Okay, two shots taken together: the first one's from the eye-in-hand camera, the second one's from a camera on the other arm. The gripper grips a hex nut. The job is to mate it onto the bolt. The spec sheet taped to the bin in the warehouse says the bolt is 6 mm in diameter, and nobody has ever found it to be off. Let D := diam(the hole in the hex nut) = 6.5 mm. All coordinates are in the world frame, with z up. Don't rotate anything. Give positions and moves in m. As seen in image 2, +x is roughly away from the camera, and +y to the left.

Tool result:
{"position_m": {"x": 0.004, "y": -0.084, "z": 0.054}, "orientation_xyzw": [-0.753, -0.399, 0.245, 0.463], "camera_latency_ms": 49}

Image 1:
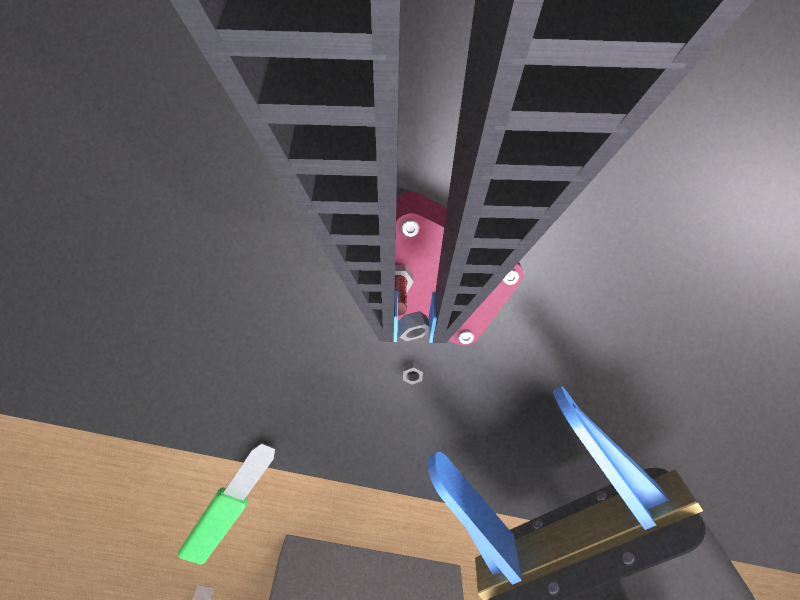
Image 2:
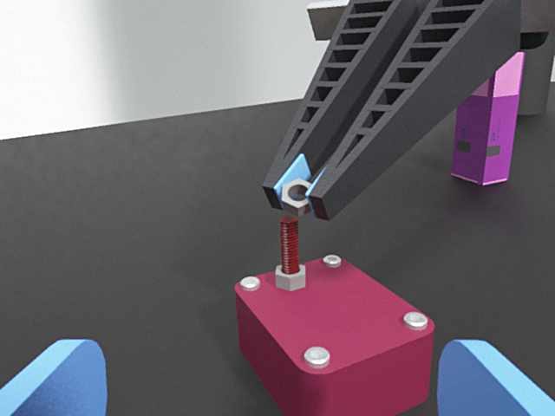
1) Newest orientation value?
[-0.753, -0.399, 0.245, 0.463]

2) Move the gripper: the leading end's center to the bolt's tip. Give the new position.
{"x": 0.006, "y": -0.081, "z": 0.048}

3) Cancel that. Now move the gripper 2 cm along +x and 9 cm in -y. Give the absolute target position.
{"x": 0.024, "y": -0.174, "z": 0.054}
